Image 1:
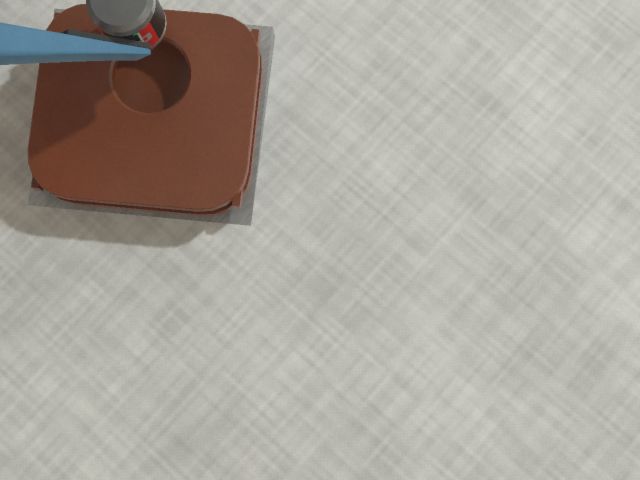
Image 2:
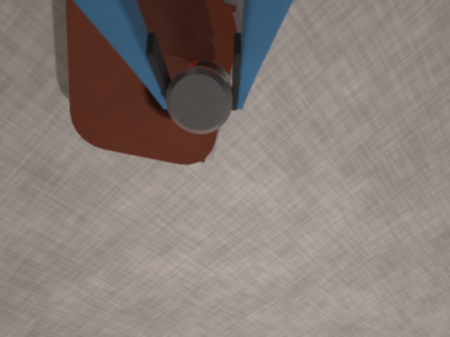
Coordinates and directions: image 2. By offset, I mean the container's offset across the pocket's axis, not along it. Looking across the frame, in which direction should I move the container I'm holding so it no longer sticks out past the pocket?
To the left.
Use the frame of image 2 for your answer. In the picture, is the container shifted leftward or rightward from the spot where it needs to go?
It's shifted rightward.
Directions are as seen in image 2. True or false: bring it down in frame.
True
